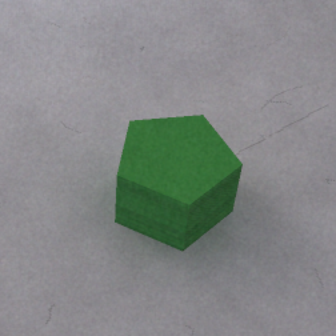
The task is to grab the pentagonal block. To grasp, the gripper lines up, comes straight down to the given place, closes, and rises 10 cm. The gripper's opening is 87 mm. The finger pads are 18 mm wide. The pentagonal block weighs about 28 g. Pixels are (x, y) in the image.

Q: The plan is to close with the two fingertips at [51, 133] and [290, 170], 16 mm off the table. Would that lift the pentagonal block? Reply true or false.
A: true
